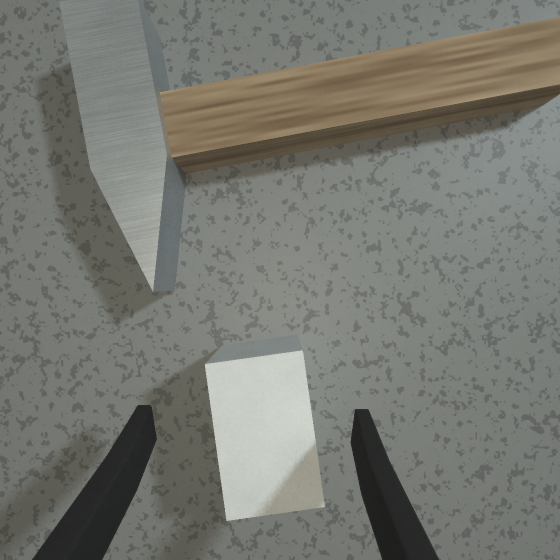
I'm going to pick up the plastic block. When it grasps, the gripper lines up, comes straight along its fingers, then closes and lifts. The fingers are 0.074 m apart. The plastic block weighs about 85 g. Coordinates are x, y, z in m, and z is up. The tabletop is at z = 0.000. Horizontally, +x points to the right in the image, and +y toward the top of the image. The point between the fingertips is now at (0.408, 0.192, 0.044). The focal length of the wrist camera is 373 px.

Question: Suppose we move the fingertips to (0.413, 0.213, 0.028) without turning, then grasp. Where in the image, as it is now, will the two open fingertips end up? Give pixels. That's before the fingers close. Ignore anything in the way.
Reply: (179, 356) and (357, 360)

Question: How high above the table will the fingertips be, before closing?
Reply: 0.028 m

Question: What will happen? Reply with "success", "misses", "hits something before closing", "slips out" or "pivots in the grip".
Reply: success
